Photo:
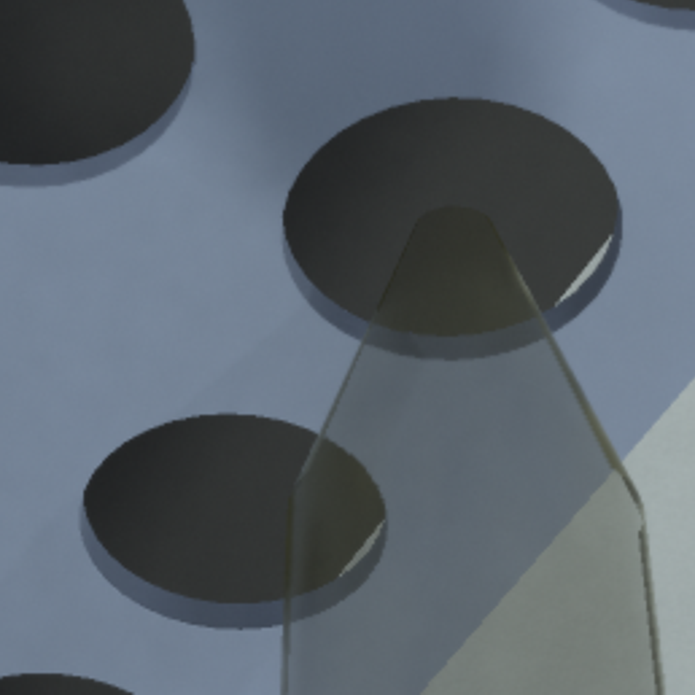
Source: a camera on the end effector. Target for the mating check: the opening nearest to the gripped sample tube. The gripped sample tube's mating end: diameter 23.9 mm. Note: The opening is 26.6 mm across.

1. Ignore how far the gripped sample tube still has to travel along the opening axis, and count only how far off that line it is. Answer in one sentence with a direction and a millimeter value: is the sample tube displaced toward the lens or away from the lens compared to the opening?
It is displaced 1.6 mm toward the lens.

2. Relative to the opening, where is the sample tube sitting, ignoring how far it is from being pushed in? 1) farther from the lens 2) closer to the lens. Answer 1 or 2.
2

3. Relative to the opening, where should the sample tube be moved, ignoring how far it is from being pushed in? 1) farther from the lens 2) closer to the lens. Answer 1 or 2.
1

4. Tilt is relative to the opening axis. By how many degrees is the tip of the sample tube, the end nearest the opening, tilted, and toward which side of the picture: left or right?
3.1° to the right

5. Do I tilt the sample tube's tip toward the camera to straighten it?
No.

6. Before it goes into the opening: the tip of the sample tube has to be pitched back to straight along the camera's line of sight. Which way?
Away from the lens

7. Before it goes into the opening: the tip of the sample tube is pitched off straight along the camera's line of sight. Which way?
Toward the lens
